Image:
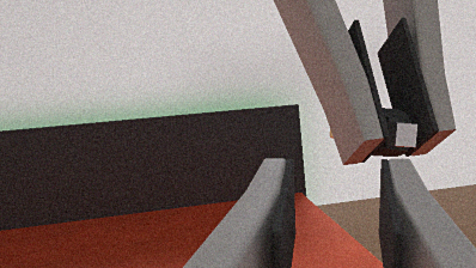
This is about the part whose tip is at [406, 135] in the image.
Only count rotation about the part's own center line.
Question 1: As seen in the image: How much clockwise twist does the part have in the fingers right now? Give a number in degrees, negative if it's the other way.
10.2
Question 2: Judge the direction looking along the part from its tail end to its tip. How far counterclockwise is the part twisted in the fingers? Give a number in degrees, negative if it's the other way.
10.2
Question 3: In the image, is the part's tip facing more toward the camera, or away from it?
Toward
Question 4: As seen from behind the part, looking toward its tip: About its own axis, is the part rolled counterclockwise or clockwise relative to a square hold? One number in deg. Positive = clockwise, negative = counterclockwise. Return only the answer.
-10.2
